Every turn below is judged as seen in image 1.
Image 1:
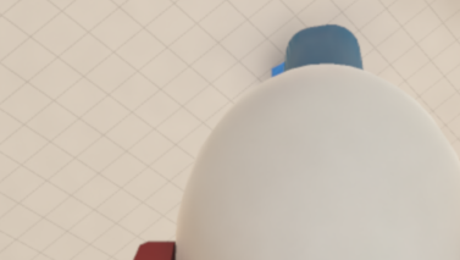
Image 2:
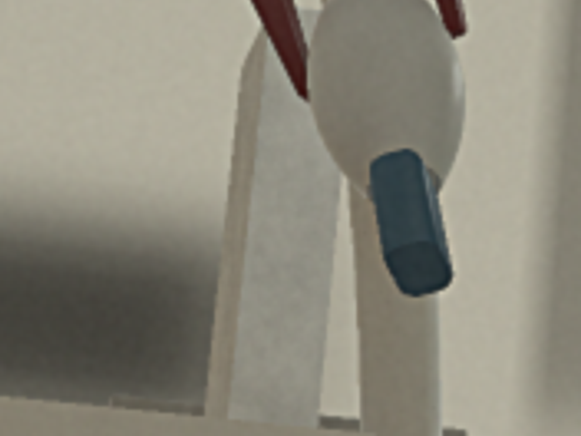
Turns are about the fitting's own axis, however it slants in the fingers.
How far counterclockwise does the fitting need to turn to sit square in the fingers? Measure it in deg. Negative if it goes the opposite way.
-8
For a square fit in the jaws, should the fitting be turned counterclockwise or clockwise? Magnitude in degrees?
8 degrees clockwise
